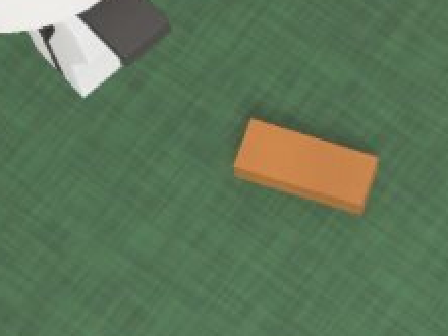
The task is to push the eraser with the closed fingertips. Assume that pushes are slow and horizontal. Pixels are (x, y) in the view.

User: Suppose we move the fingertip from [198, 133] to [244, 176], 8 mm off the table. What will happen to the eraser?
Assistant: It slides, and turns counterclockwise by about 20° (seen from above).
